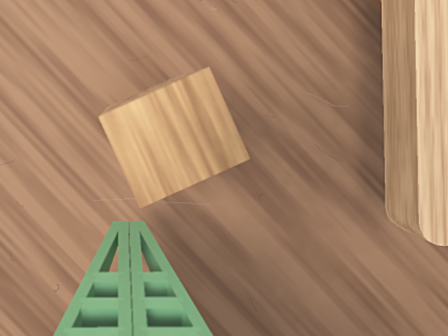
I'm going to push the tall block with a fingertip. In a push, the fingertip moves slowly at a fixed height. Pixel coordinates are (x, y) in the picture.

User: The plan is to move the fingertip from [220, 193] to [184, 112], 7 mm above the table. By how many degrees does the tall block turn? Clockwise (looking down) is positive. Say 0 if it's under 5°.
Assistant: -21
